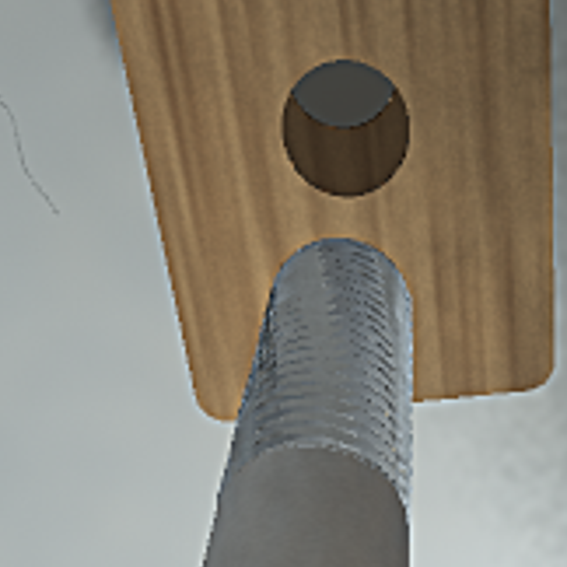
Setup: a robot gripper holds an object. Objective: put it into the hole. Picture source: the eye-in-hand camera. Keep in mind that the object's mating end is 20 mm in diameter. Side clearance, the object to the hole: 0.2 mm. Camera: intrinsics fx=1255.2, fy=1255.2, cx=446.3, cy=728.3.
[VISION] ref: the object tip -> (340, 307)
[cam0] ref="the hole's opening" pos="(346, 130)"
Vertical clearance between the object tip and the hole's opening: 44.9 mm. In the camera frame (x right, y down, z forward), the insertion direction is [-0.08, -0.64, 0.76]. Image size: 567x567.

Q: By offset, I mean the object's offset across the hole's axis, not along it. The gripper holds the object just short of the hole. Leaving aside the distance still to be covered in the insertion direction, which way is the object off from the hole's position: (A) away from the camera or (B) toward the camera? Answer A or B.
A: A

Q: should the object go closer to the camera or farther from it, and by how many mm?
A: closer to the camera, 10.8 mm
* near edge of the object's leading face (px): (337, 239)
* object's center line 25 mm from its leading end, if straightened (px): (344, 386)
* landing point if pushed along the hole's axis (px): (336, 201)
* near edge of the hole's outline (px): (342, 59)

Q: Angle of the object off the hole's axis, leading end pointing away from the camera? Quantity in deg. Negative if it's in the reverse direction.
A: +1

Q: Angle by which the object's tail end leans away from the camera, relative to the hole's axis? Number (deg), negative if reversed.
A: -1
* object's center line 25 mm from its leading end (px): (331, 382)

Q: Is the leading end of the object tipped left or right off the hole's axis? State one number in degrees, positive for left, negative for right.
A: -4

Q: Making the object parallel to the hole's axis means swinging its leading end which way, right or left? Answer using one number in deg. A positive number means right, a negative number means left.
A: -4
